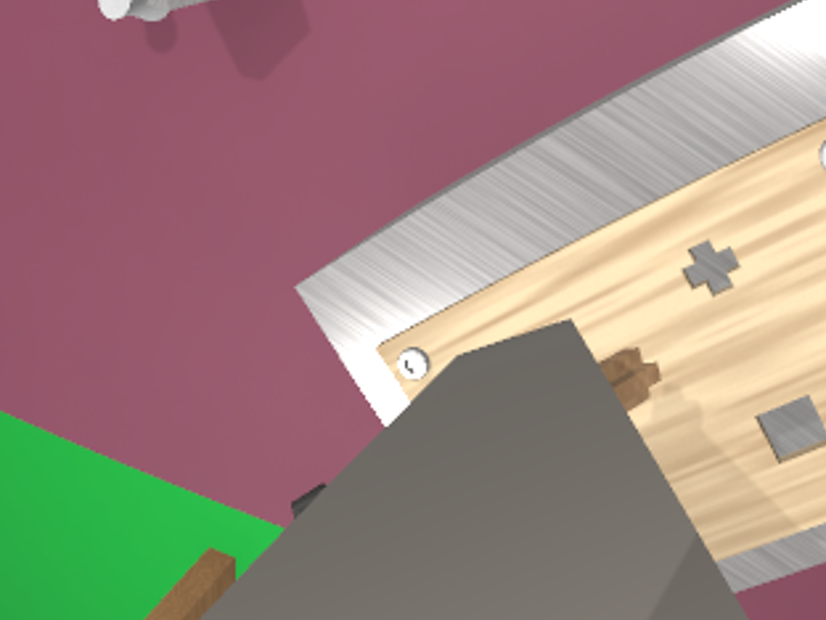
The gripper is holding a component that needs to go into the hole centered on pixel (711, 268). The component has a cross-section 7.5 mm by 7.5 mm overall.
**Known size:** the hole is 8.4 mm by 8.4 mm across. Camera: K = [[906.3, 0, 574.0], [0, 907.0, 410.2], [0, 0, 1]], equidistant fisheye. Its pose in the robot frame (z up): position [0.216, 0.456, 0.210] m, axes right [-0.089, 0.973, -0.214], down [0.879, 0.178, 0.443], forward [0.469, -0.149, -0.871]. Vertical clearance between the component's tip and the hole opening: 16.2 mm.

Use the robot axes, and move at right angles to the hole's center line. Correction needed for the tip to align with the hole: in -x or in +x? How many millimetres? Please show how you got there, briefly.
Move right ≈ 5.7 mm, along [0.15, 0.99, 0.00]
Move away from the camera ≈ -13.0 mm, along [0.99, -0.15, 0.00]
x: 5.7 × 0.15 + -13.0 × 0.99 = -12.0 mm
So: -x, 12.0 mm

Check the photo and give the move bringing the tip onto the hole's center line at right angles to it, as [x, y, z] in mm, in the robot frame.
[-12.0, 7.6, 0.0]

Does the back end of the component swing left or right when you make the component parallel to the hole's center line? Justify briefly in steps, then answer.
Tip at [637, 373]
10 mm back along its center line: [601, 394]
If it were straight, that would be at [625, 403]
The difference has a component of 26.4 px left
At about 7.48 px/mm, that's 26.4 / 7.48 = 3.5 mm
Its back end leans asin(3.5 / 10) = 20° that way, so its tip points right
So: right

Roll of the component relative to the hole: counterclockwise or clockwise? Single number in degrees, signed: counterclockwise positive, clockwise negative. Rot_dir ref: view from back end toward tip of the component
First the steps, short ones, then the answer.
Across its tip, its midline runs from [631, 348] to [642, 397]
Matched to the hole, that would run from [626, 349] to [647, 397]
So it's rolled about 12° clockwise
So: -12

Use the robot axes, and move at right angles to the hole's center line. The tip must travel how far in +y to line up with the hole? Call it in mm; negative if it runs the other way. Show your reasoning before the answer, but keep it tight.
Move right ≈ 5.7 mm, along [0.15, 0.99, 0.00]
Move away from the camera ≈ -13.0 mm, along [0.99, -0.15, 0.00]
y: 5.7 × 0.99 + -13.0 × -0.15 = 7.6 mm
So: 7.6

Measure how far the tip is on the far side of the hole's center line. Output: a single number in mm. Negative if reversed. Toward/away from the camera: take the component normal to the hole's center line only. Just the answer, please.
13.0

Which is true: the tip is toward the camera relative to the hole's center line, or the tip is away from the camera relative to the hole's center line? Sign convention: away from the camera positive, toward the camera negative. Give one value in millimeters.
13.0

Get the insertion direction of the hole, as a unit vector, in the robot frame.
[0.00, 0.00, -1.00]

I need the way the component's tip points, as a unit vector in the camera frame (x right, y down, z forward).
[0.54, -0.32, 0.78]

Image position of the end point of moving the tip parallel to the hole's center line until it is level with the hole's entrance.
[652, 331]
